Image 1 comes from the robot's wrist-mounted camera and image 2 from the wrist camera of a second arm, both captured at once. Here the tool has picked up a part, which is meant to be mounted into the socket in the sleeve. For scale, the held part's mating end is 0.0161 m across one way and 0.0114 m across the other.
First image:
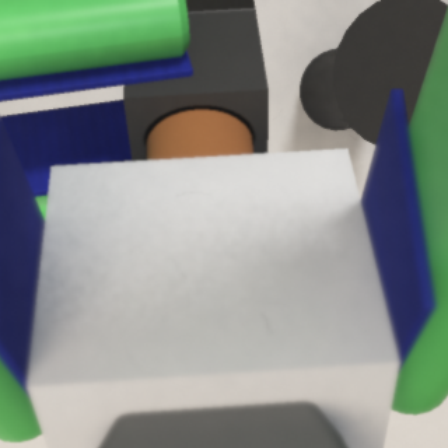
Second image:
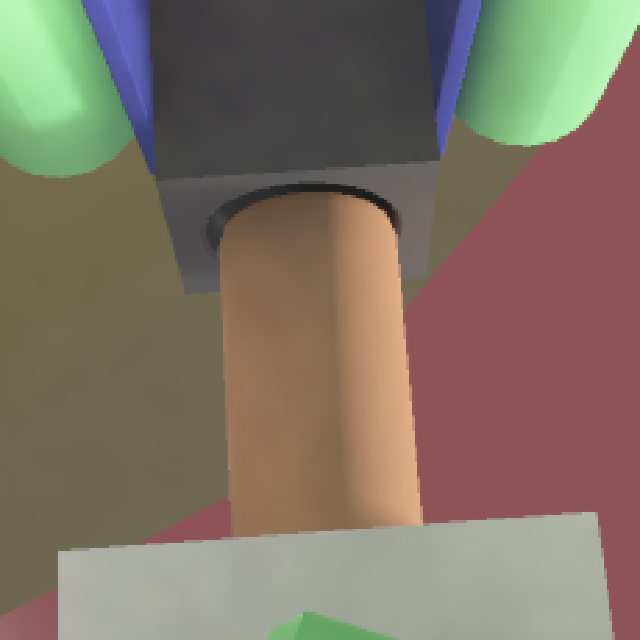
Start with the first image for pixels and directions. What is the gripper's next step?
It's lined up and straight, so push it straight in.

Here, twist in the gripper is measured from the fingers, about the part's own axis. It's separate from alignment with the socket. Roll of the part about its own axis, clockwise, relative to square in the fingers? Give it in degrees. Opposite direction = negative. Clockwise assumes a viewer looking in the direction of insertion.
0
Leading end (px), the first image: (199, 140)
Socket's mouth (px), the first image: (199, 141)
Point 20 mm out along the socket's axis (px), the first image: (205, 227)
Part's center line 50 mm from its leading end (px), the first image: (215, 394)
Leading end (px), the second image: (306, 235)
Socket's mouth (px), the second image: (301, 233)
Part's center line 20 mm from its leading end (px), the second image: (328, 553)
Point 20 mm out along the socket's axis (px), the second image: (323, 550)
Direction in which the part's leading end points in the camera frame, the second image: [-0.07, -0.91, 0.41]
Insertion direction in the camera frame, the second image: [-0.07, -0.91, 0.41]
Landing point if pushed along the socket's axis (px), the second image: (306, 233)
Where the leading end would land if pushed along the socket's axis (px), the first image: (199, 139)
